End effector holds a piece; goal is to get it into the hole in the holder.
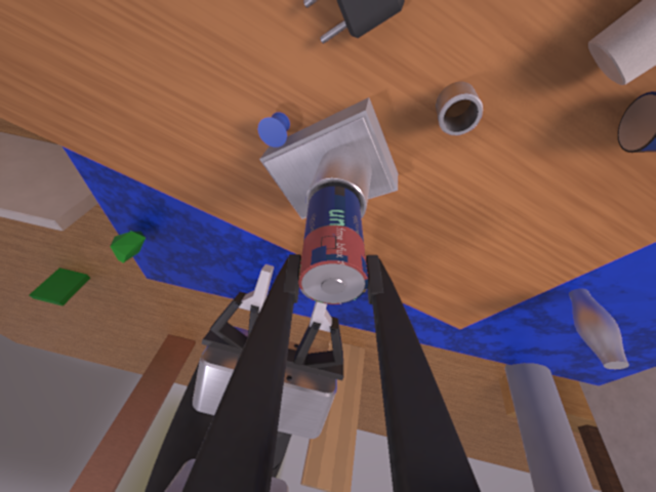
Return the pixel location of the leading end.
(333, 208)
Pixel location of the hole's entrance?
(335, 205)
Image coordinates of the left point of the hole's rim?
(311, 198)
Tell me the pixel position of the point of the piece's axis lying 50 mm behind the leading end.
(333, 267)
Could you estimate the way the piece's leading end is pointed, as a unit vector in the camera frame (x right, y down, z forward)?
[0.02, -0.69, 0.72]
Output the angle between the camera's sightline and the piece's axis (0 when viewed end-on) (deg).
36.0 degrees
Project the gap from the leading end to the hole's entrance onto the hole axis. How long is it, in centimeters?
0.7 cm
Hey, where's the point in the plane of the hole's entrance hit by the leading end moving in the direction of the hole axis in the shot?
(335, 202)
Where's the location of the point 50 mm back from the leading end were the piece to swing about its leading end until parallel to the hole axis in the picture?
(316, 269)
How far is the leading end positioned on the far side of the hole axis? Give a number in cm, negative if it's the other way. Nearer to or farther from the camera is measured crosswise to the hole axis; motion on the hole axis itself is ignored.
-0.2
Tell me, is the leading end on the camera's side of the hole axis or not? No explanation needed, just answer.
Yes
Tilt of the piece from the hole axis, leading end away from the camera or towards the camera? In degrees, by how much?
Away, 4.4 degrees
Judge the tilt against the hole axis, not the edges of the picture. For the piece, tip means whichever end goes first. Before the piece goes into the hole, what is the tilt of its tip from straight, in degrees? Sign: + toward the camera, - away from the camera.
-4.4°
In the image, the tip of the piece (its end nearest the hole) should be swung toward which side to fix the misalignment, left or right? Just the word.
right
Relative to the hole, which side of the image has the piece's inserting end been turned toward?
Left
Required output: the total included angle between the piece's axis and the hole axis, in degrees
10.1 degrees
